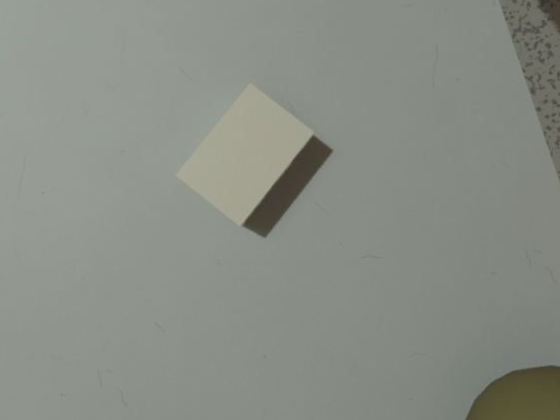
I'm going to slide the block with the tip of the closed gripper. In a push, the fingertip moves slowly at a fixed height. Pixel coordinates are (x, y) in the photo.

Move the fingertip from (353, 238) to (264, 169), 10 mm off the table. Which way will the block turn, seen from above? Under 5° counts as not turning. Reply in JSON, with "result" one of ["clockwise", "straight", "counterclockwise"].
{"result": "straight"}
